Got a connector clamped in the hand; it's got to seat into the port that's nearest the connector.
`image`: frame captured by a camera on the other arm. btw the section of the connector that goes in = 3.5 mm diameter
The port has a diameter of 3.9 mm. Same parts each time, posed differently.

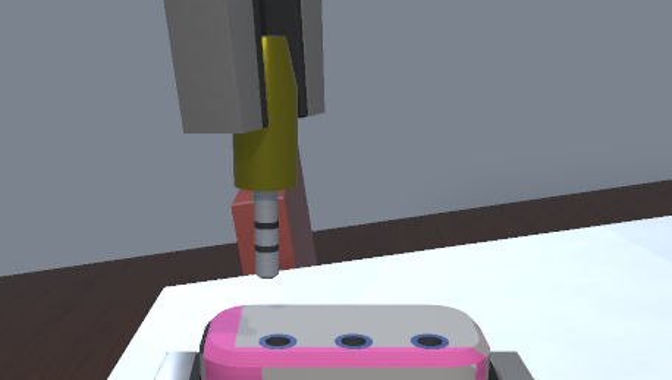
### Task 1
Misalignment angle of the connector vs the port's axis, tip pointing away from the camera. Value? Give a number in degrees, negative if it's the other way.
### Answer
-1
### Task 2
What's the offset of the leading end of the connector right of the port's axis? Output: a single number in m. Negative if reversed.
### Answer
-0.001
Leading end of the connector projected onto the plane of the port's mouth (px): [268, 339]
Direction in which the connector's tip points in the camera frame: [0.00, 0.94, 0.33]

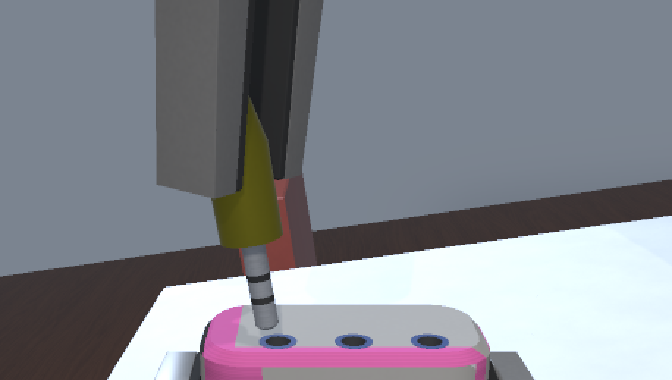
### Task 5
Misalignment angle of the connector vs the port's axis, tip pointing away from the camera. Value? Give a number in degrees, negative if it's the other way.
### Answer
0
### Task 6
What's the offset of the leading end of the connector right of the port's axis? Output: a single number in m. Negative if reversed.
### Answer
-0.001
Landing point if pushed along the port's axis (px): [268, 345]
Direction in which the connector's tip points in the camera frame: [0.15, 0.93, 0.34]

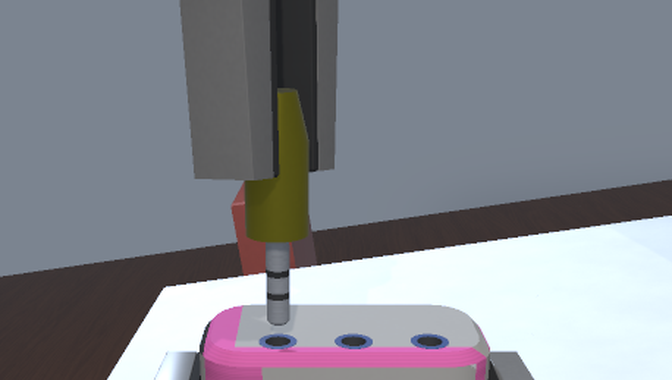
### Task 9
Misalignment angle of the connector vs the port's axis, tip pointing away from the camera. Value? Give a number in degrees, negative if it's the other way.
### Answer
0
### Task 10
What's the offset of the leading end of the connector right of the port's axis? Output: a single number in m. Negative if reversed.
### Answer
0.000
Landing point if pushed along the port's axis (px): [278, 341]
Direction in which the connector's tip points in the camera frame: [0.00, 0.94, 0.34]

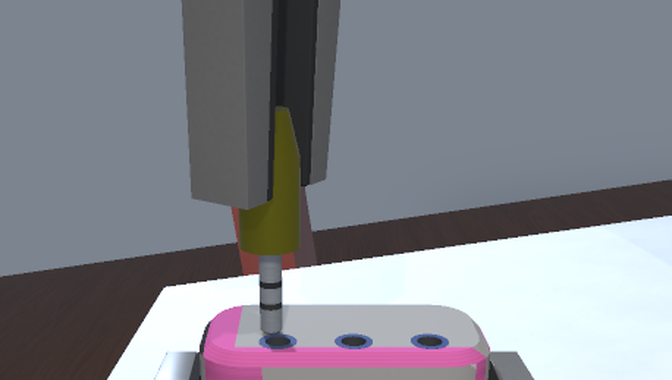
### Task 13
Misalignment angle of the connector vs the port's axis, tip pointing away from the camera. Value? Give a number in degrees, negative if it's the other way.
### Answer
0
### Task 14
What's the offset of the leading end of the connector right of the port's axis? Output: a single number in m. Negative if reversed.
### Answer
-0.001
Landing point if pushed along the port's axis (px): [271, 332]
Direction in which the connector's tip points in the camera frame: [0.00, 0.94, 0.35]
